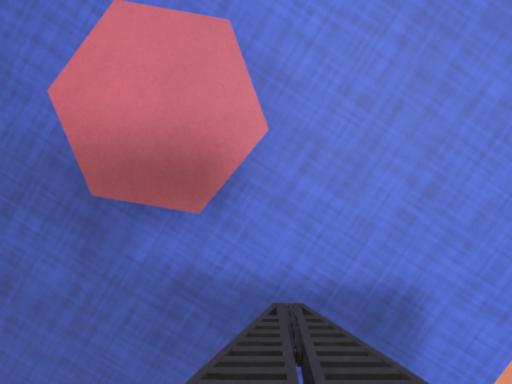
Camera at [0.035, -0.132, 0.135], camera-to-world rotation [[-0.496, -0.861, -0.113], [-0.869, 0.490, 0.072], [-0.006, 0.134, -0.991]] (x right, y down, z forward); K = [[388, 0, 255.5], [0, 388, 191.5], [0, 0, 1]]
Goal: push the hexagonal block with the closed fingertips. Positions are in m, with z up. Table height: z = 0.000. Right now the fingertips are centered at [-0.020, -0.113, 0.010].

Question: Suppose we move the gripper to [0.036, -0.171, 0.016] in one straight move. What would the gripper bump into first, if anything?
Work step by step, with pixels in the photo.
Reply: Path of the gripper's tip: [287, 309] to [369, 71]
Height above the table: 0.010 m to 0.016 m
Nothing is in the way.
Answer: Nothing

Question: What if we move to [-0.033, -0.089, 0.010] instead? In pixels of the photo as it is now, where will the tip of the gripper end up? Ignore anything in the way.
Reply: [246, 371]

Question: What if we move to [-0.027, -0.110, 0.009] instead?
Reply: [292, 328]
